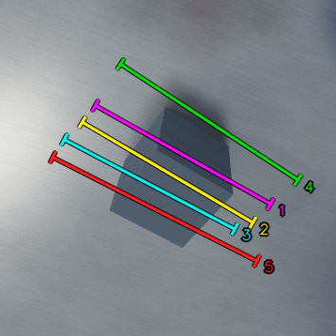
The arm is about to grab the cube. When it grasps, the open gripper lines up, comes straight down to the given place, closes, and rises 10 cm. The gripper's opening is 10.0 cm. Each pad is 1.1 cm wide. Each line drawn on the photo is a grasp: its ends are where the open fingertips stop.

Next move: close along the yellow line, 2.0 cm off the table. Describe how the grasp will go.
It's held firmly, and lifts cleanly.
